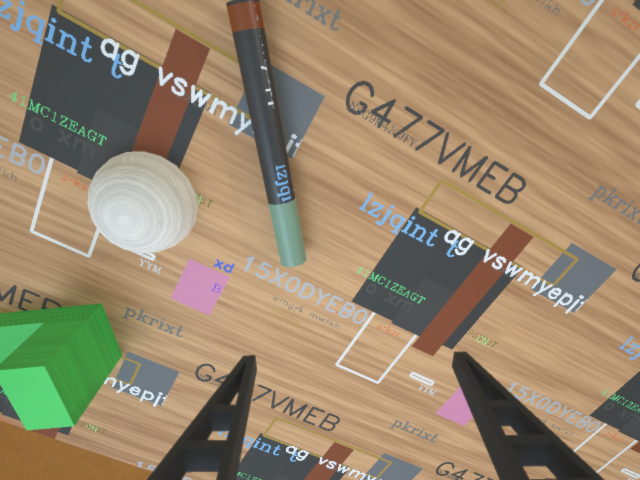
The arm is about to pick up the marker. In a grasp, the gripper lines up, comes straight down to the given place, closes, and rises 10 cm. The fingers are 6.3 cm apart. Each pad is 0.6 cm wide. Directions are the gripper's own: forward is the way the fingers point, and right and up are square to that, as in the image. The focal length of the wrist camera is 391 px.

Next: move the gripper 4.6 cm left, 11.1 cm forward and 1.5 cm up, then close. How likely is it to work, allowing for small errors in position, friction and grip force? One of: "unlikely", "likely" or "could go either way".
unlikely
